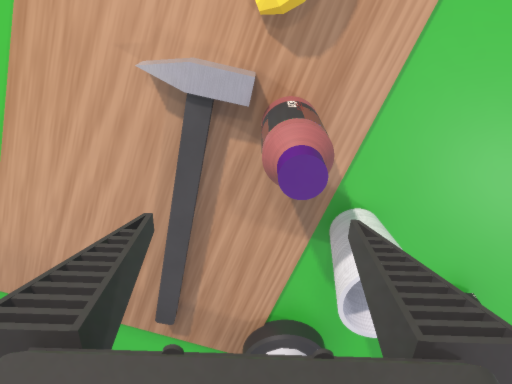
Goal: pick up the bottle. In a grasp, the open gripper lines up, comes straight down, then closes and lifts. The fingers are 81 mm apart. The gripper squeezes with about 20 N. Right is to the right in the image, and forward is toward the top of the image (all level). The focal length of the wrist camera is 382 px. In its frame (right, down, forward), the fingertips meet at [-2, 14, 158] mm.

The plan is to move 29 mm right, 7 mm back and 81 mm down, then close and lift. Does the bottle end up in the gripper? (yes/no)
yes
